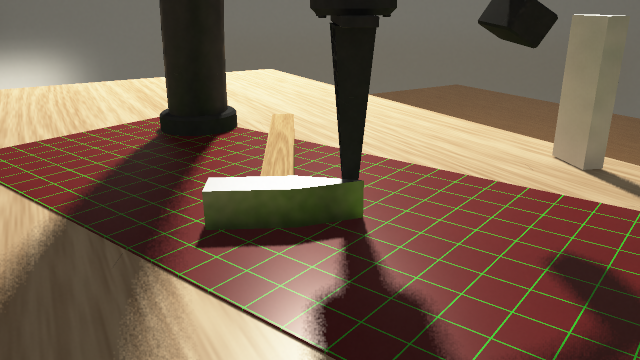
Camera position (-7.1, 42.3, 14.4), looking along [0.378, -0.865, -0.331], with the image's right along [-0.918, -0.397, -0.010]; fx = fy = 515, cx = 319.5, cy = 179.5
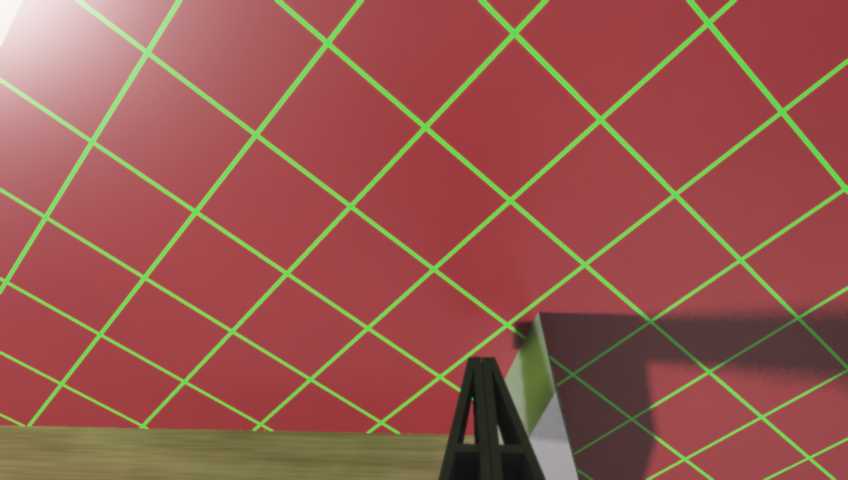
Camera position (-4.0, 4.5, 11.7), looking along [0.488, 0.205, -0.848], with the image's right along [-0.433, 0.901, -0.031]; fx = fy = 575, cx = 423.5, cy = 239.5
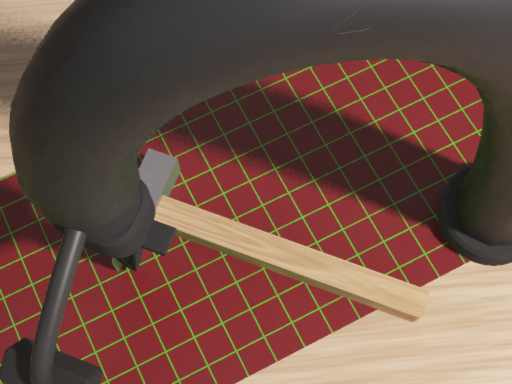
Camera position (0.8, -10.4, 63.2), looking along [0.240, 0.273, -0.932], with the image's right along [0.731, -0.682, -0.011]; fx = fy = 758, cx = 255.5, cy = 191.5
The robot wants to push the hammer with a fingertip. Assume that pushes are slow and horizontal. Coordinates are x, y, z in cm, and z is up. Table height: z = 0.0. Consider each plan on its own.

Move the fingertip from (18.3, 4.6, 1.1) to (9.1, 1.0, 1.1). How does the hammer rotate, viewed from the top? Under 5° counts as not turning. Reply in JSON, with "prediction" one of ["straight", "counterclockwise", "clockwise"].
{"prediction": "clockwise"}

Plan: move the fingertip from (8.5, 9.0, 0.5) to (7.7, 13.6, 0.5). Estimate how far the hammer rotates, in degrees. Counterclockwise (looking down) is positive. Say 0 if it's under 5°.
-15

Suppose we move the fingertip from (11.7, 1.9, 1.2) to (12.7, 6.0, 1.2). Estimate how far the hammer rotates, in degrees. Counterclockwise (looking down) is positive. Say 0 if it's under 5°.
13

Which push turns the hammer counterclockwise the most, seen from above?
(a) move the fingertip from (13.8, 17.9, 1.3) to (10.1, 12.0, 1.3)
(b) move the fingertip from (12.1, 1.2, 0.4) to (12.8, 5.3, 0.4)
(b)

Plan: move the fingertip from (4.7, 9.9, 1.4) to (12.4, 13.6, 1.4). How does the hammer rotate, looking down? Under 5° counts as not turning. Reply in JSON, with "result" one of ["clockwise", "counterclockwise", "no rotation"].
{"result": "no rotation"}

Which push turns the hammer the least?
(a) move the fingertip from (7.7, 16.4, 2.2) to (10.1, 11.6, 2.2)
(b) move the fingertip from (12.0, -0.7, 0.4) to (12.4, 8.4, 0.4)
(a)
